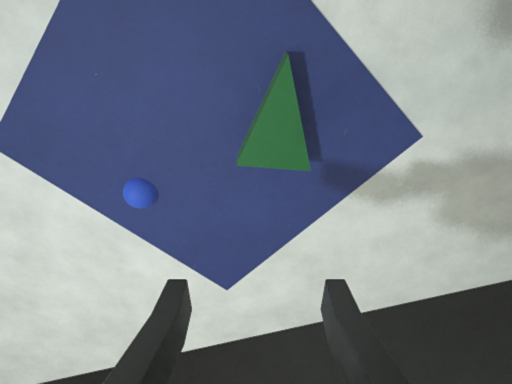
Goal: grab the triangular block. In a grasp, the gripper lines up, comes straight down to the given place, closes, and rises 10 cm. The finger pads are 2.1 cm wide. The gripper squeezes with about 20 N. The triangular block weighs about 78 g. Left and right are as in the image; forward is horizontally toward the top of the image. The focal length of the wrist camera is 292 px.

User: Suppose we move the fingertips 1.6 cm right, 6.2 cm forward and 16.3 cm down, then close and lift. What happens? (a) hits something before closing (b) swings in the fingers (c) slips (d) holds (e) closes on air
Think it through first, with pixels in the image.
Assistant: Open fingertips: [238, 86] and [312, 86]
Their height above the table: 0.9 cm
Way in: clear.
The fingers overlap it by 1.8 cm from their tips.
Width at the pads: 2.5 cm
Once gripped, the pads press on it about 20° from head-on.
Weight: about 78 g
Center of mass: [276, 130], 3.5 cm horizontally from the middle of where it's gripped
The pads can hold that.
Answer: d

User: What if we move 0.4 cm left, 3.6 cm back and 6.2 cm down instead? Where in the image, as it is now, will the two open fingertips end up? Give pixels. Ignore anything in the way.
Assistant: [207, 258] and [294, 258]

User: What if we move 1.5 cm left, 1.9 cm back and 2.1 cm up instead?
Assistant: [151, 364] and [293, 364]

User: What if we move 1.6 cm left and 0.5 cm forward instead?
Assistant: [153, 287] and [288, 287]
